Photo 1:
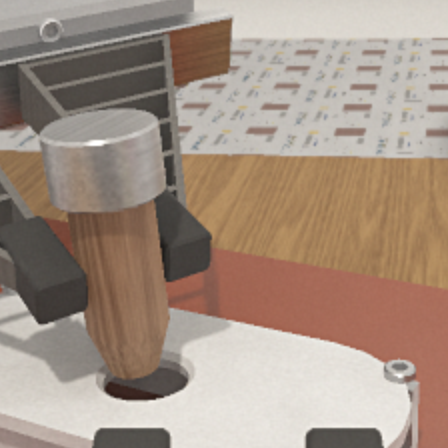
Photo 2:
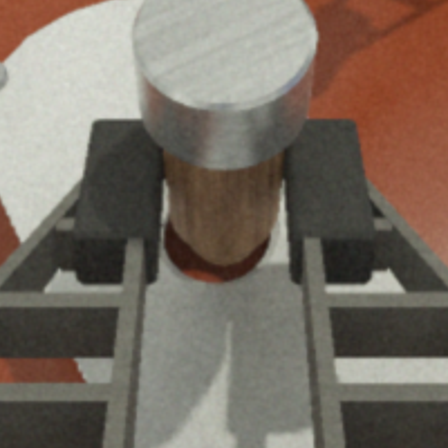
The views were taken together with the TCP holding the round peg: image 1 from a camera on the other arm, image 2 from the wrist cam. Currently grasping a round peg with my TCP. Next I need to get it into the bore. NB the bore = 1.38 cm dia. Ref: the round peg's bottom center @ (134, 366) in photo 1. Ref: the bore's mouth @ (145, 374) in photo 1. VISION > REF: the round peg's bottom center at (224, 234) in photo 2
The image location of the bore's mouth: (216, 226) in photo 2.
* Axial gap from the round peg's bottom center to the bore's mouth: 1.1 mm
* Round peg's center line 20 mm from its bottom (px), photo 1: (117, 252)
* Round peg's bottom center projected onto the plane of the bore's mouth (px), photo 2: (224, 238)
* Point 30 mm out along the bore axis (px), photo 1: (130, 198)
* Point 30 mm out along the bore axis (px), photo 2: (202, 79)
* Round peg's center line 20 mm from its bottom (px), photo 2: (224, 146)
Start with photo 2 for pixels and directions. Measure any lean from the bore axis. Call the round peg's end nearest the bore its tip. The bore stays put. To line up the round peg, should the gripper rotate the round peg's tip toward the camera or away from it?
Rotate the tip 2° toward the camera.
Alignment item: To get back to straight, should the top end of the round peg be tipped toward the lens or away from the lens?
The top end should be tipped 2° away from the lens.
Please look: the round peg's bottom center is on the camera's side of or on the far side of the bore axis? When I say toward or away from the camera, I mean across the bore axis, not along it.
Camera's side
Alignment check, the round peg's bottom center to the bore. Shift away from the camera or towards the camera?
Away
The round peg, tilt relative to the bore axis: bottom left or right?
Left
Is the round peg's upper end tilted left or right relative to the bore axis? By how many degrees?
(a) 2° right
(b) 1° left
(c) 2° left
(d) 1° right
a
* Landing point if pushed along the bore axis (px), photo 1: (135, 371)
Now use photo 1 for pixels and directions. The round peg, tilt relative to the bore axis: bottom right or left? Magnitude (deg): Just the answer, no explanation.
Right, 3°
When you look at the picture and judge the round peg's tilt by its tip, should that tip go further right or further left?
The tip should go further left.
